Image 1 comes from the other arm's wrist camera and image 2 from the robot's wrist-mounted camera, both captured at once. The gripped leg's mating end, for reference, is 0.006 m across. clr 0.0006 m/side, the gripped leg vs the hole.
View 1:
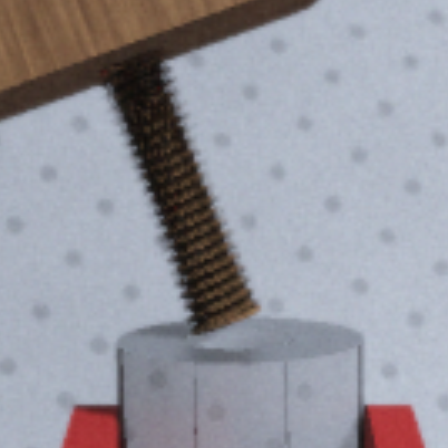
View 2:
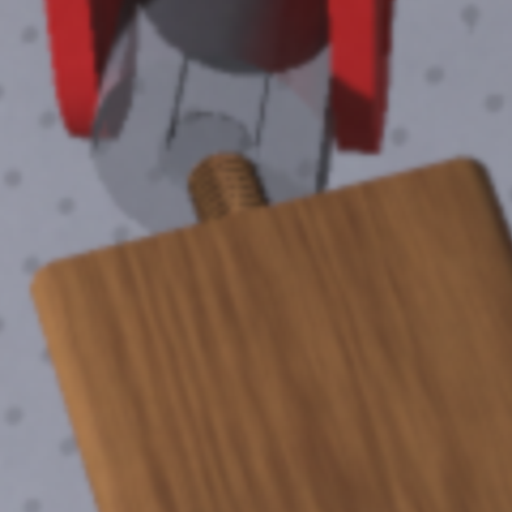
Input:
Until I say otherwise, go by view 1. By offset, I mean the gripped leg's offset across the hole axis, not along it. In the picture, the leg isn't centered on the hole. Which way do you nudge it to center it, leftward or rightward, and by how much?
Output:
Rightward, 1.0 mm
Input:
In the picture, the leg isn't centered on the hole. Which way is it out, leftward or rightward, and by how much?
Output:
Leftward, 1.0 mm
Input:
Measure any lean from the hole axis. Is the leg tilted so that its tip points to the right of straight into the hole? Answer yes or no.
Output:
yes
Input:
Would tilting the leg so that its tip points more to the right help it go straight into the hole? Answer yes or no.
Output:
no
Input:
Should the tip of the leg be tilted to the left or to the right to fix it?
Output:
The tip should be tilted to the left.
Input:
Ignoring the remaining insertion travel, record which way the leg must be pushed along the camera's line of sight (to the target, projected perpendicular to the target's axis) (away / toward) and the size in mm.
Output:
Toward, 1.3 mm
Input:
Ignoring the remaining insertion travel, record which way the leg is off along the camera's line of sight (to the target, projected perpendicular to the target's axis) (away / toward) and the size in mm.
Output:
Away, 1.3 mm
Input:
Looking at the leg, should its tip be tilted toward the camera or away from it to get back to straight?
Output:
away
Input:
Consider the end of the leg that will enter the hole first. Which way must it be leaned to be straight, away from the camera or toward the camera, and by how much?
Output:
Away from the camera, 5°
